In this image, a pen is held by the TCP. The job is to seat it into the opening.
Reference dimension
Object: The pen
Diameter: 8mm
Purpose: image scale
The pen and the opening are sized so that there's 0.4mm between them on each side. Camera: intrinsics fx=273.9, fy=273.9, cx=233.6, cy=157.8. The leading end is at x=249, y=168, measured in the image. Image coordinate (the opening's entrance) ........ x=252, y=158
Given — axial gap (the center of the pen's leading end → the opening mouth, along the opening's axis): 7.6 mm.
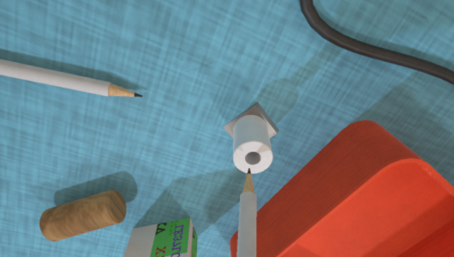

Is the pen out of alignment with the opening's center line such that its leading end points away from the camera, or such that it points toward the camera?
toward

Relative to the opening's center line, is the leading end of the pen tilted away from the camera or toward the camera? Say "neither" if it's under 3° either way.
toward

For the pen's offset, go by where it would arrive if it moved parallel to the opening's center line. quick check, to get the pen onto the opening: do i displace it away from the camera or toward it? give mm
toward the camera, 1.0 mm

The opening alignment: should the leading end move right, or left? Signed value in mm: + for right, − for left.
2.4

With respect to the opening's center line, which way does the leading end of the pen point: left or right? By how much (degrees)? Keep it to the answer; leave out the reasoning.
right, 4.6°

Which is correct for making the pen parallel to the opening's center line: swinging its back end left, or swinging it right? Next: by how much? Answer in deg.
right, 4.6°

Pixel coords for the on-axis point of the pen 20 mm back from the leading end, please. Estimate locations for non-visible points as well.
x=248, y=200

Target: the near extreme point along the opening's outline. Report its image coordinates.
x=252, y=151

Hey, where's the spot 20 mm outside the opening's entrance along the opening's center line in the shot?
x=255, y=181

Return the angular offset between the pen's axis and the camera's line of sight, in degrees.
50.0°

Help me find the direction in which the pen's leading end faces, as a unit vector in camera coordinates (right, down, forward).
[0.06, -0.74, 0.67]

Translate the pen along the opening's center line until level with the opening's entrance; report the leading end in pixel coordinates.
x=248, y=160

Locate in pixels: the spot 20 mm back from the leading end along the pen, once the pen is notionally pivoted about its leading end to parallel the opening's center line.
x=251, y=194

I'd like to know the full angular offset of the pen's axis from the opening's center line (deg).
13.4°
